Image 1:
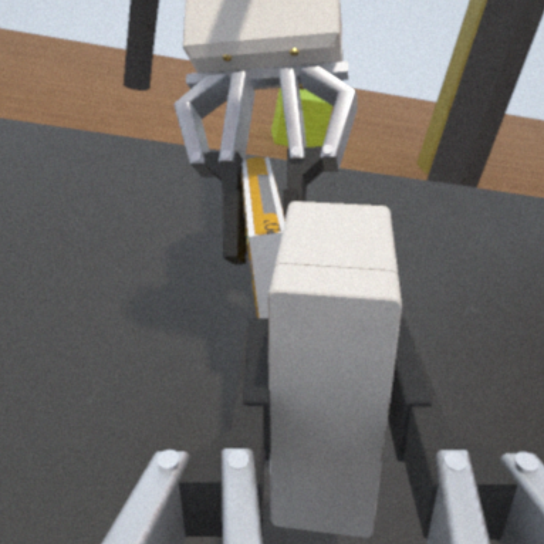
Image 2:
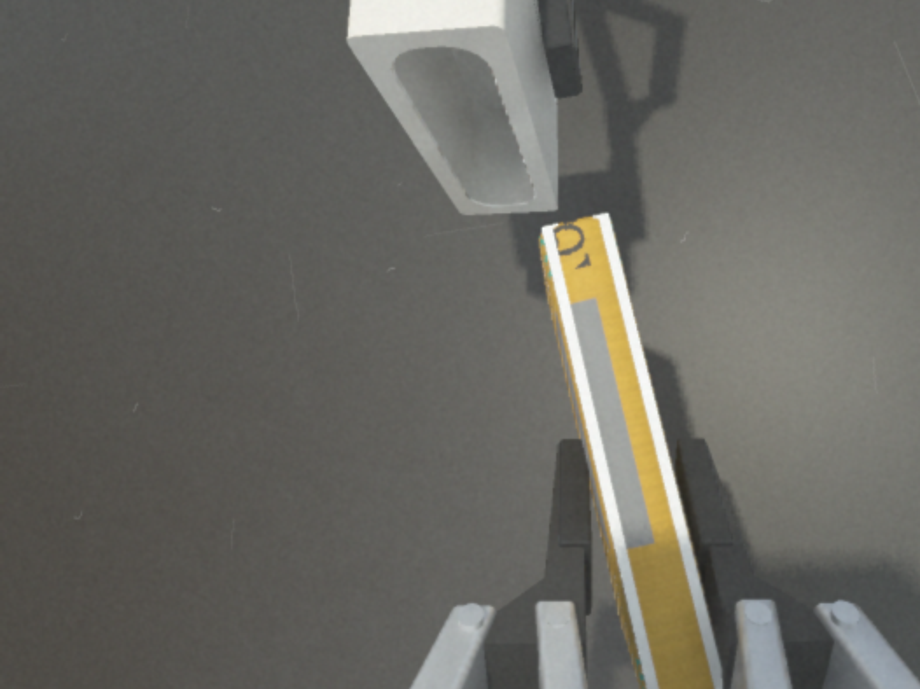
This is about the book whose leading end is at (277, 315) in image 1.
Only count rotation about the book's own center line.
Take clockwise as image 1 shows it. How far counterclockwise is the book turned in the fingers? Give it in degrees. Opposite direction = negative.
0.4
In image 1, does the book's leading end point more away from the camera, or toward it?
Toward
